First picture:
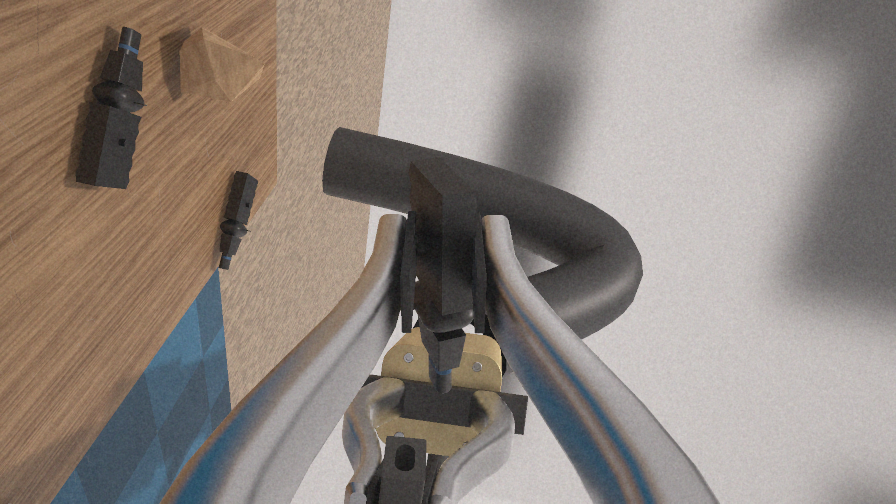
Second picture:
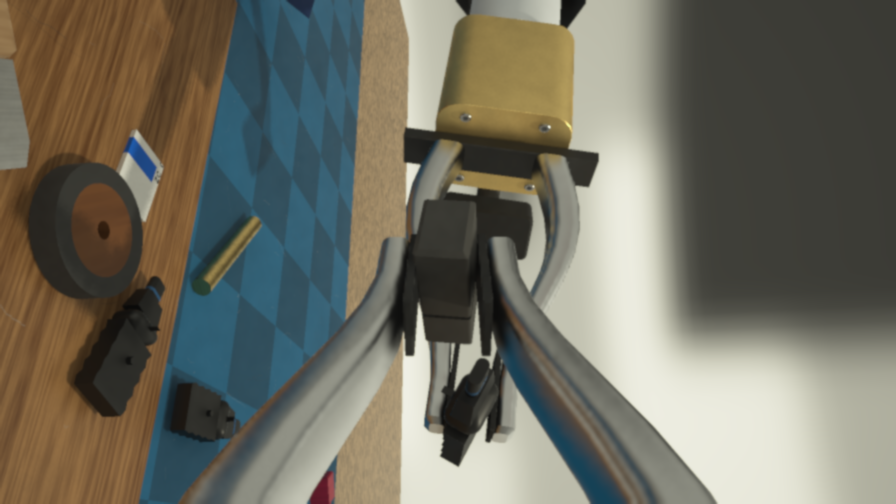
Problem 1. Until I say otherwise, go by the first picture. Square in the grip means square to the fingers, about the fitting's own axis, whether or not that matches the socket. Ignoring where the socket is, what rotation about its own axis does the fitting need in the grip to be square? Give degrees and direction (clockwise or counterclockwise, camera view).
21.0° clockwise
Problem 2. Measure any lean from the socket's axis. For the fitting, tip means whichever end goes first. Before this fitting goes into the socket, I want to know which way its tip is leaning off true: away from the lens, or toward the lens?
Away from the lens
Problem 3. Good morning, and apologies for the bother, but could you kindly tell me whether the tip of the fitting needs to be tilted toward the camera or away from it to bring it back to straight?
Toward
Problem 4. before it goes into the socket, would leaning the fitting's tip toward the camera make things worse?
no
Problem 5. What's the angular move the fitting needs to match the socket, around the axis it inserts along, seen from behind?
21.0 degrees clockwise
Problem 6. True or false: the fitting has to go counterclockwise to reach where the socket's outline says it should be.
False.
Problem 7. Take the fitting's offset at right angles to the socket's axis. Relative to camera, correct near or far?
Near
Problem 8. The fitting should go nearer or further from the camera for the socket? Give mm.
Nearer, 1.1 mm.
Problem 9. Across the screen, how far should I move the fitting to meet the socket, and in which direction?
6.5 mm to the left
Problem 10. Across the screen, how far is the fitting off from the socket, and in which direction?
6.5 mm to the right
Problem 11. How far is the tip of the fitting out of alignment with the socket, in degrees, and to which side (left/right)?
6.6 degrees, right
